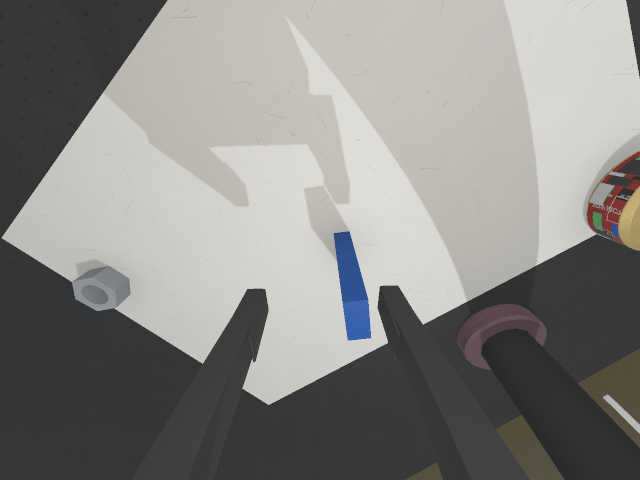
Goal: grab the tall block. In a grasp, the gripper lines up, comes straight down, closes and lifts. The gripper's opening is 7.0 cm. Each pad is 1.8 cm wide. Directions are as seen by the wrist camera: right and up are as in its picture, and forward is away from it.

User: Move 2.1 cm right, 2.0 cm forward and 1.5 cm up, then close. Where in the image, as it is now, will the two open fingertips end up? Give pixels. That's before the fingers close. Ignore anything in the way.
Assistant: (302, 270) and (401, 268)

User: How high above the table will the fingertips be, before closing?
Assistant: 6.6 cm

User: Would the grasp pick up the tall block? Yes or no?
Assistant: Yes

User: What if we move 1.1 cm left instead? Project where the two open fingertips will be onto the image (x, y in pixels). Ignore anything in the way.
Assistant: (249, 299) and (361, 296)

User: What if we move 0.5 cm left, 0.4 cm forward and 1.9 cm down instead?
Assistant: (261, 327) and (369, 325)

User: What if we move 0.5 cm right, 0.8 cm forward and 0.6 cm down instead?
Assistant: (278, 304) and (383, 302)

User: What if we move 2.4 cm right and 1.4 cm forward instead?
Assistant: (305, 294) and (407, 292)

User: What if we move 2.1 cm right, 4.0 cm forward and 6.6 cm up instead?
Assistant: (304, 204) and (392, 202)

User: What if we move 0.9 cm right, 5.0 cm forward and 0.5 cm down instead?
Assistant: (290, 290) and (374, 288)

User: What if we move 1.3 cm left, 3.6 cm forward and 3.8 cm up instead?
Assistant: (260, 239) and (349, 237)

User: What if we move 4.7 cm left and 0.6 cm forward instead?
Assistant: (197, 297) and (304, 294)
